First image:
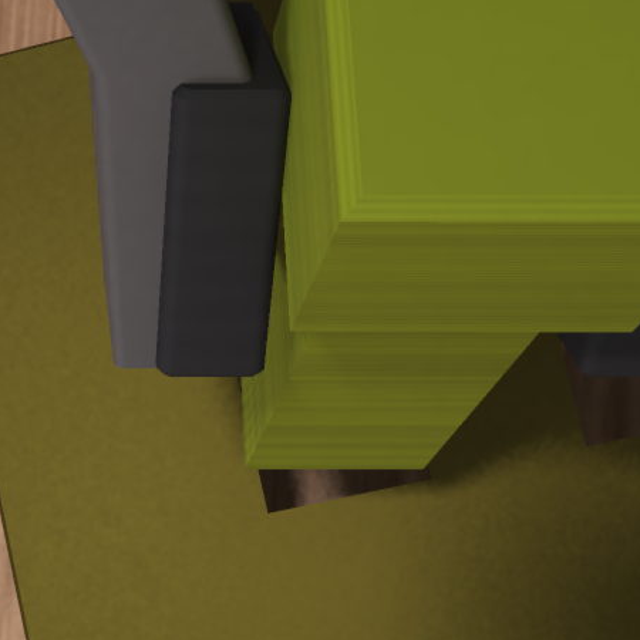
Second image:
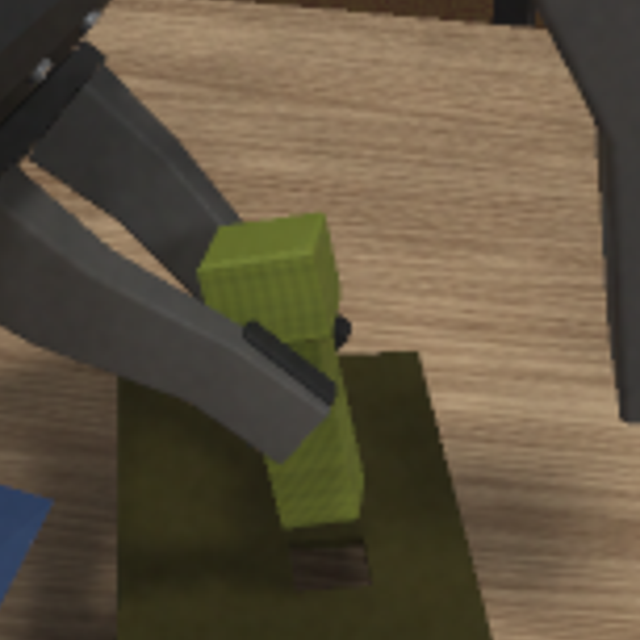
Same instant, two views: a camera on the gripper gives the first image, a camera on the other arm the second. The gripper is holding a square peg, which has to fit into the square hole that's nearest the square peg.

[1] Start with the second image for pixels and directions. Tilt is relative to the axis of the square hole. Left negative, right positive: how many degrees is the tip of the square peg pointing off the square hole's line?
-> 11°
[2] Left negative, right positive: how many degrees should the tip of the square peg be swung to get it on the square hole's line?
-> -11°
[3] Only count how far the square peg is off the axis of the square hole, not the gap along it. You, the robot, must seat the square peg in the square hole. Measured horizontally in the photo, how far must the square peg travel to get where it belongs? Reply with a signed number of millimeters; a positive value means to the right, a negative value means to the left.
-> +1.0 mm
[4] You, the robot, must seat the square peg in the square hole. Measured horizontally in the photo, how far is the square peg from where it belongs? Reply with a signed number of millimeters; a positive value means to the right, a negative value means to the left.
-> -1.0 mm
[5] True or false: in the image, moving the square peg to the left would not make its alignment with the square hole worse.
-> False
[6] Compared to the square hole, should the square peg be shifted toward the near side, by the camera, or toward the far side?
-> Toward the far side, 0.8 mm.
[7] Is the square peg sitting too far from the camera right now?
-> No
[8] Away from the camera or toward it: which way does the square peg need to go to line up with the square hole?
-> away
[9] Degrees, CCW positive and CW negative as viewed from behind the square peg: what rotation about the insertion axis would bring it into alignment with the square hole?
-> 11°
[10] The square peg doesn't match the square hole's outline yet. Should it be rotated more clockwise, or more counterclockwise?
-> It should be rotated more counterclockwise.
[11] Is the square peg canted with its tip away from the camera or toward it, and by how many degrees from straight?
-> Tip toward the camera, 10°
